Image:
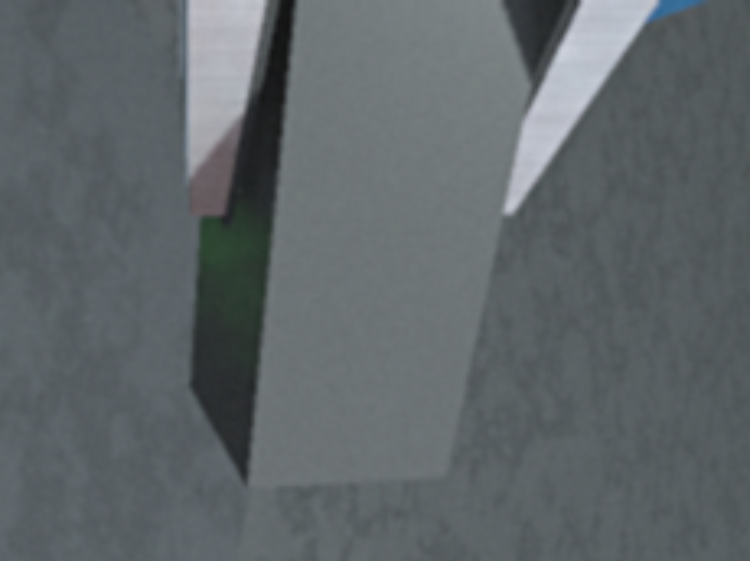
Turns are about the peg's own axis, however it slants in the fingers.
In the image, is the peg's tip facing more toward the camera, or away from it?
away

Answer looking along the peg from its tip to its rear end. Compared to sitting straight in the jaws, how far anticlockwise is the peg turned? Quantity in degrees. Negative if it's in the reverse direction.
-5.4

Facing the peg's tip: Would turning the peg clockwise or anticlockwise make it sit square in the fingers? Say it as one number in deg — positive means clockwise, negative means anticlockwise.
-5.4

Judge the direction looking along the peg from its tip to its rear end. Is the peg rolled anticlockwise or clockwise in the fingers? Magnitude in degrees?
clockwise, 5.4°

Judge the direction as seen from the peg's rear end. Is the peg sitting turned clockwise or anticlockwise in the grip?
anticlockwise
